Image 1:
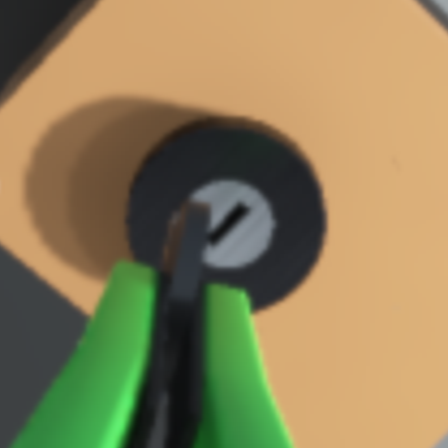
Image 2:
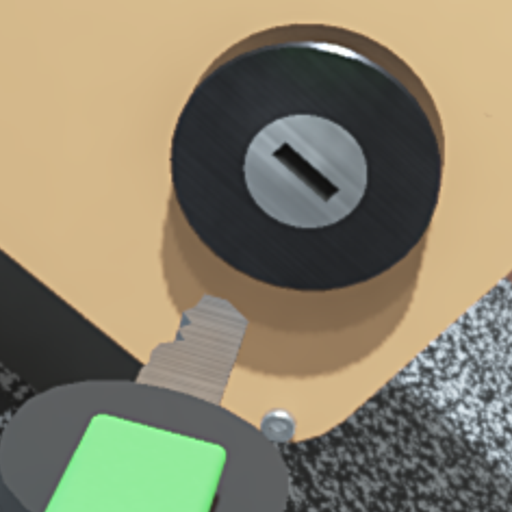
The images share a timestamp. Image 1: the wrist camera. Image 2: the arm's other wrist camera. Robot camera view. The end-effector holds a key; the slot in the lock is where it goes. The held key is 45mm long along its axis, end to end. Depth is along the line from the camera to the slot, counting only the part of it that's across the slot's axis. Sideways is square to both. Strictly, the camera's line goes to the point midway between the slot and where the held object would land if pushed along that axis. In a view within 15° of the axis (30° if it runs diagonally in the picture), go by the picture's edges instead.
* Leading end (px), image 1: (177, 220)
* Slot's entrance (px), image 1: (227, 224)
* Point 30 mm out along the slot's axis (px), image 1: (229, 292)
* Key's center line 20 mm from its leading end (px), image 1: (174, 268)
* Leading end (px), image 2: (213, 304)
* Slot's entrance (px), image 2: (305, 172)
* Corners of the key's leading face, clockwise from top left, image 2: (204, 294), (227, 300), (222, 315), (200, 309)
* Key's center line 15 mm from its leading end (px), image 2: (184, 376)
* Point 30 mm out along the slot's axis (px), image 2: (265, 290)
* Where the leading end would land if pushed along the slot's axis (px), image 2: (245, 225)
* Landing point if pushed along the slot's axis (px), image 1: (180, 181)
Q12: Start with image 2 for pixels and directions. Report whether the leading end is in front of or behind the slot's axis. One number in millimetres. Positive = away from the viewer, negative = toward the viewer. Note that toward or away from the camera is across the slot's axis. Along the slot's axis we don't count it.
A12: 9
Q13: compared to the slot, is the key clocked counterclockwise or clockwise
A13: counterclockwise
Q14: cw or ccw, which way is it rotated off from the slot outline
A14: ccw
